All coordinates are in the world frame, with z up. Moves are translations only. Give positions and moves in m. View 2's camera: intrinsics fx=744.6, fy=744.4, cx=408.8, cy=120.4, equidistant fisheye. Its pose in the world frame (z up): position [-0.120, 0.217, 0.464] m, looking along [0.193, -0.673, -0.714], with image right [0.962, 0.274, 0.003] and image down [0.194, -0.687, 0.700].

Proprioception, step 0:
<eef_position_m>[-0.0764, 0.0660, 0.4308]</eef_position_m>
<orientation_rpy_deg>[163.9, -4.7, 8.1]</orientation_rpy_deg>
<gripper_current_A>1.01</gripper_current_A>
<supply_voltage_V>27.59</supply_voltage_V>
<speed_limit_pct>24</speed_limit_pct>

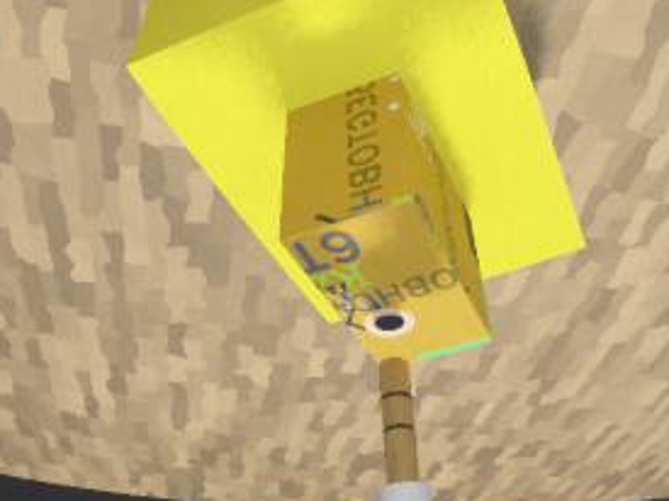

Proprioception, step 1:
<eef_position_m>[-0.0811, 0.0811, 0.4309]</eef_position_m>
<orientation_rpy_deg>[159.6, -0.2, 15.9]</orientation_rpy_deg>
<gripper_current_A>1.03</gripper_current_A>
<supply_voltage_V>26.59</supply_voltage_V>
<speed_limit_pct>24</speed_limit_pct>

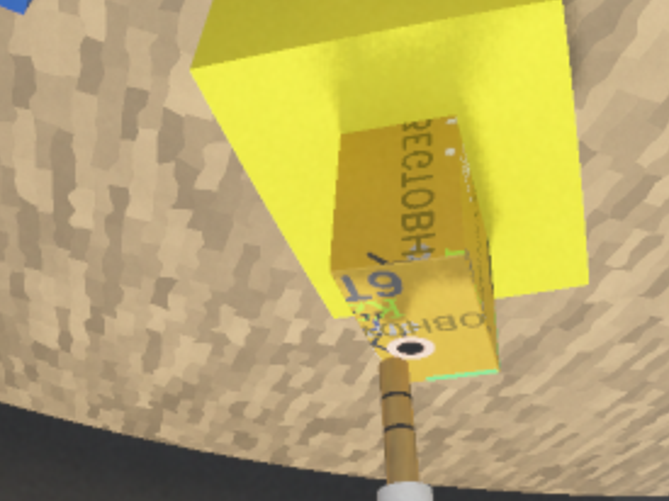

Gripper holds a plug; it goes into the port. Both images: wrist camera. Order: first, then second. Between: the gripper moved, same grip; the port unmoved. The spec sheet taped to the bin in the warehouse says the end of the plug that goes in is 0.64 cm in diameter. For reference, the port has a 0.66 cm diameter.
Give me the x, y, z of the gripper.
[-0.0811, 0.0811, 0.4309]
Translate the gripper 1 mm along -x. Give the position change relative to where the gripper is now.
[-0.0010, 0.0000, 0.0000]
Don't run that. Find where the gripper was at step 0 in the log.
[-0.0764, 0.0660, 0.4308]
